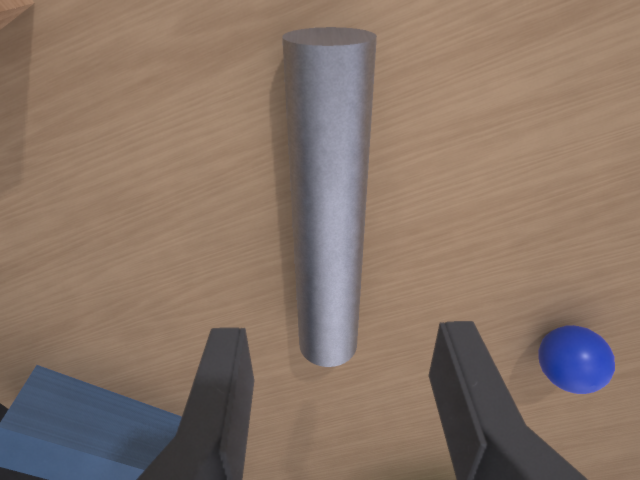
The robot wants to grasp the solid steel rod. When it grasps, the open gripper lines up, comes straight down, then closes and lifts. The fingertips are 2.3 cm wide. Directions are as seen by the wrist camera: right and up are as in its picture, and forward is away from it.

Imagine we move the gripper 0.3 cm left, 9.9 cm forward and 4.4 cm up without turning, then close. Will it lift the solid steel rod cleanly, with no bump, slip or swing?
Yes

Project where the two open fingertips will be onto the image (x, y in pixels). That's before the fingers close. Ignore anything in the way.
[276, 217] and [376, 215]

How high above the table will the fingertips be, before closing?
1.0 cm
